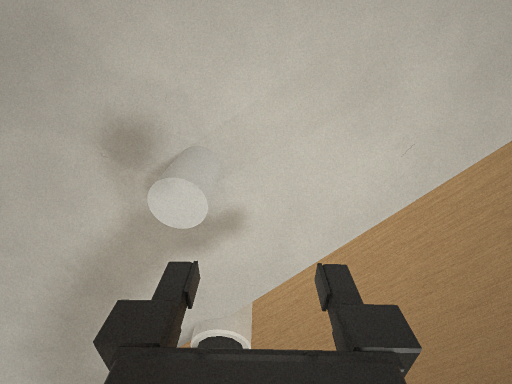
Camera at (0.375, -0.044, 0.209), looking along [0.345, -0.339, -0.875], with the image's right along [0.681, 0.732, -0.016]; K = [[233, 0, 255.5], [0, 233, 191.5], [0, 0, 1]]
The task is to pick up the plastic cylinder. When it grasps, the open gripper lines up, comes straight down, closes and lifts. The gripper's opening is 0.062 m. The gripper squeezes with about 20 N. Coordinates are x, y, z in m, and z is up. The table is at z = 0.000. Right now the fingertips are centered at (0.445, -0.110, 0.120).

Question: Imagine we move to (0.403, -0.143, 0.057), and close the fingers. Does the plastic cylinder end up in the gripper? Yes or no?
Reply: Yes
